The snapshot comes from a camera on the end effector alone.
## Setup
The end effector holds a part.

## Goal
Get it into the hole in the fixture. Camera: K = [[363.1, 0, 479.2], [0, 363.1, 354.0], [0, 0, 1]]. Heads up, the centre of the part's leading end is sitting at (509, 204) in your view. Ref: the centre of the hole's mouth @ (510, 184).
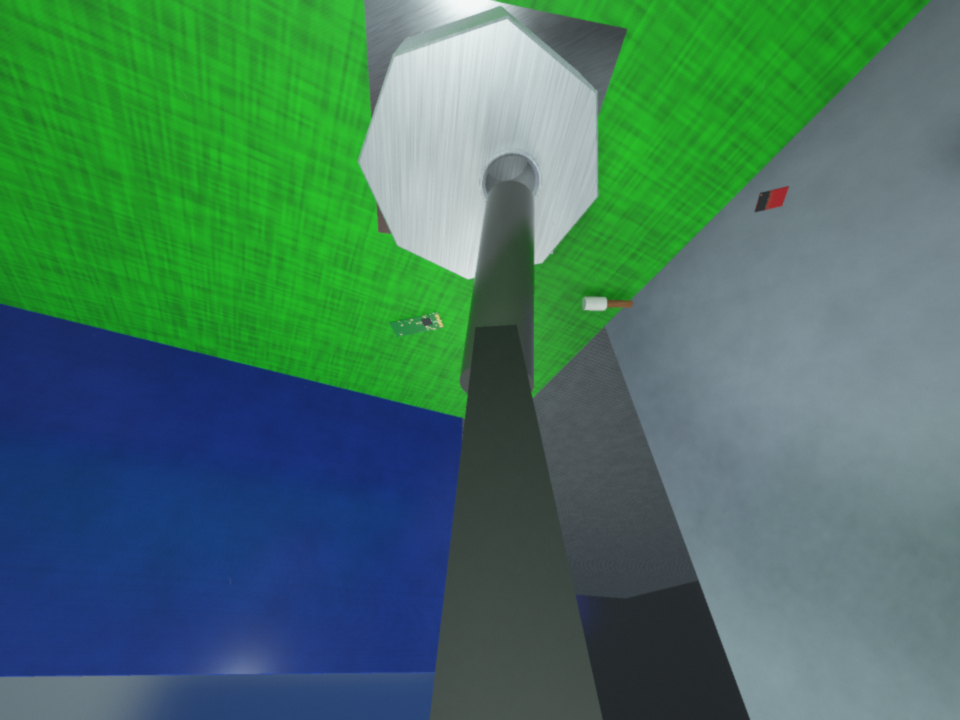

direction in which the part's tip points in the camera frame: [0.09, -0.80, 0.59]

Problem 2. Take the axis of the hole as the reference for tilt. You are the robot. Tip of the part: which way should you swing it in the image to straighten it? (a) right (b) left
b

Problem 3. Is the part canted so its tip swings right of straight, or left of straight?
Right

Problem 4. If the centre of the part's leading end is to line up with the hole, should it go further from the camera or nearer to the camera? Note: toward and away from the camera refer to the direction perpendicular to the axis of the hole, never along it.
nearer

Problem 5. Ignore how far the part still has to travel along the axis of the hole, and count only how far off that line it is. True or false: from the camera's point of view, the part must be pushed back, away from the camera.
False

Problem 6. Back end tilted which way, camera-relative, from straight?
Away from the camera.

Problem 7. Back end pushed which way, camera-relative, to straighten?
Toward the camera.
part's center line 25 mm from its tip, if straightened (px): (513, 225)
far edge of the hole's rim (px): (514, 208)
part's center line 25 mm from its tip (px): (508, 229)
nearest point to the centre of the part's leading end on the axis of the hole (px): (512, 194)
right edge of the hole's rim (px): (535, 178)
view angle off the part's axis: 31 degrees
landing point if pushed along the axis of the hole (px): (508, 193)
